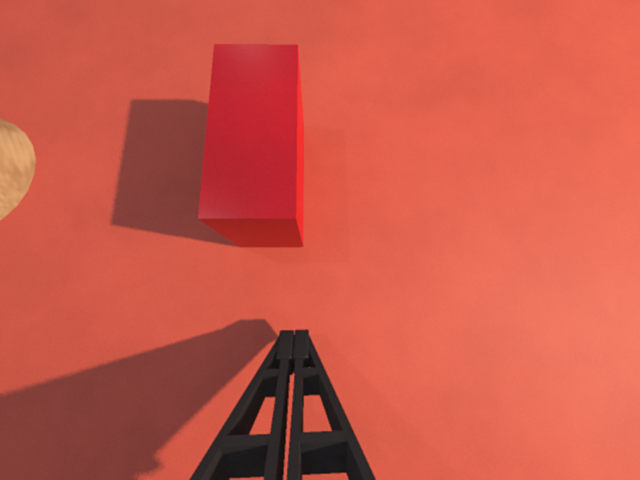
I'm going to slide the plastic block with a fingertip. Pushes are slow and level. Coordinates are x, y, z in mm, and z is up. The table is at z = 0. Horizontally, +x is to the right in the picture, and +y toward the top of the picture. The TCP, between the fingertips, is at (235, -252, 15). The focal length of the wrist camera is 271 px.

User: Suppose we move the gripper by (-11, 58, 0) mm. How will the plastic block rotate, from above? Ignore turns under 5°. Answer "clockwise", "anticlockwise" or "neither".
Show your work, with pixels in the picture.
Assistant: The push goes from (294, 337) to (274, 211).
In the picture, it goes mostly up.
The center of mass is at (265, 160). Projected to the push's height, it's at (269, 171).
The push's line passes through the center of mass.
Pushing up, through the center of mass, slides it with almost no turn.
Answer: neither
